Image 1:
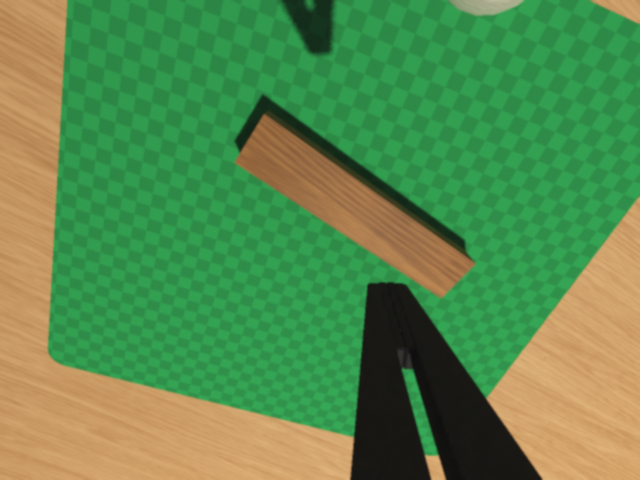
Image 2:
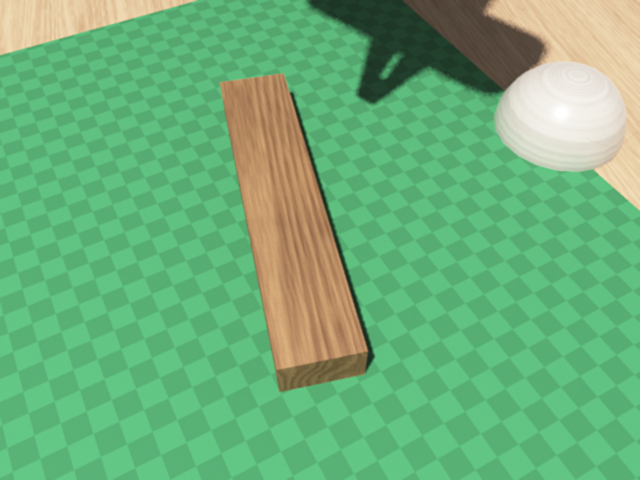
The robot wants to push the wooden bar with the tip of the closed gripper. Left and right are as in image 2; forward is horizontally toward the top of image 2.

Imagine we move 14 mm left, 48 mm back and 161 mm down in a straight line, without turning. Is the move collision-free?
No
